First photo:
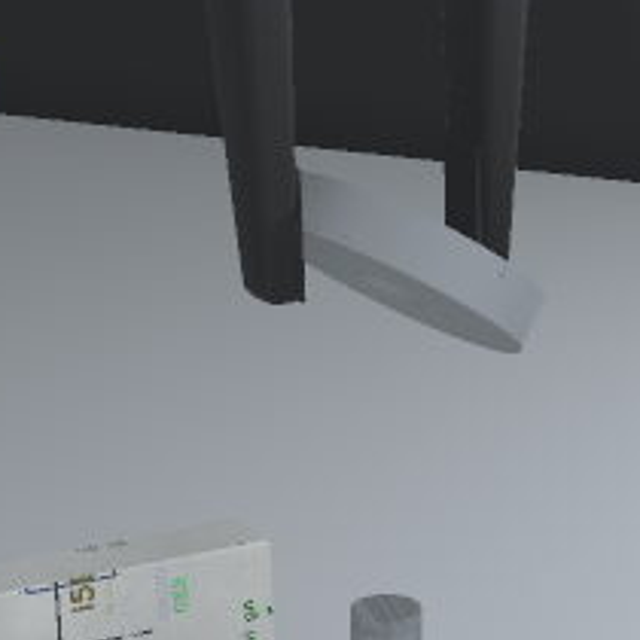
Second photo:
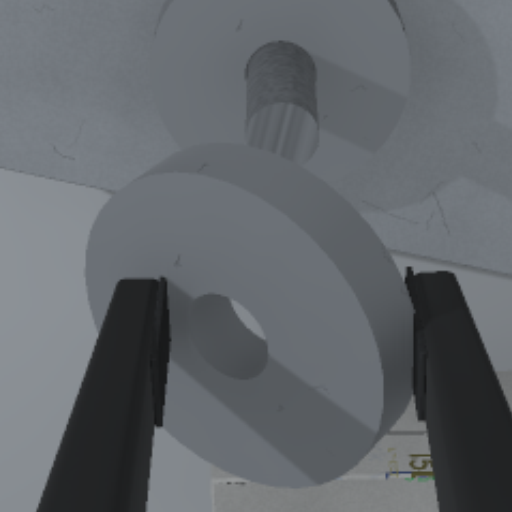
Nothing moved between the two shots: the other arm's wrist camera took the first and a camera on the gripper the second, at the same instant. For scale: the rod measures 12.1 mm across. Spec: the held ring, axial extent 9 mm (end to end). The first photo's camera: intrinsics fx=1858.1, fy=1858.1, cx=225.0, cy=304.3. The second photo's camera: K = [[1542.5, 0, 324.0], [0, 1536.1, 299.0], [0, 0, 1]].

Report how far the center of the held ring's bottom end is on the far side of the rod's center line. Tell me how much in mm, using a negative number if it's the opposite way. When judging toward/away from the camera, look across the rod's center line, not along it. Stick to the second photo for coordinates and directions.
-0.4
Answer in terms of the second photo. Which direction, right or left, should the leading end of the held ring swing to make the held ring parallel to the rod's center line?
left
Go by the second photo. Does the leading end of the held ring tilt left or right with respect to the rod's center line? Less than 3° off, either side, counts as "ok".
right
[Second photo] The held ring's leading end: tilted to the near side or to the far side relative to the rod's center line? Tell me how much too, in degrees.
near side, 5°
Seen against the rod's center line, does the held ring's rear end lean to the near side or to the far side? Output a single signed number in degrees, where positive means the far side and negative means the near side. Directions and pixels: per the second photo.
+5
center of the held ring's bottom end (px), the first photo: (390, 289)
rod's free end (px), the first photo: (385, 607)
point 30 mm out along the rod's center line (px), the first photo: (380, 437)
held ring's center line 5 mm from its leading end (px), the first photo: (404, 262)
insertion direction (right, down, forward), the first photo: [0.05, 0.97, 0.22]
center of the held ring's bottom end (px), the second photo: (267, 302)
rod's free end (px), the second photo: (282, 137)
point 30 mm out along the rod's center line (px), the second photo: (284, 220)
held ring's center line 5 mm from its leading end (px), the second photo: (246, 320)
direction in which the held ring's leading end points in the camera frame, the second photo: [0.53, -0.48, 0.70]
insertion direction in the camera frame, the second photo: [-0.03, -0.50, 0.87]
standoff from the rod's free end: 54.7 mm
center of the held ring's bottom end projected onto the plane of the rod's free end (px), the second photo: (266, 135)
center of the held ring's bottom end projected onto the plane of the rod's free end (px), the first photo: (399, 605)
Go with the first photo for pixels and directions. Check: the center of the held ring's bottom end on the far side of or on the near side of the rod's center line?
far side
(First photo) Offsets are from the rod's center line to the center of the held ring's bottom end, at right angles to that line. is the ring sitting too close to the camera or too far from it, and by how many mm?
too far from the camera, 0.9 mm
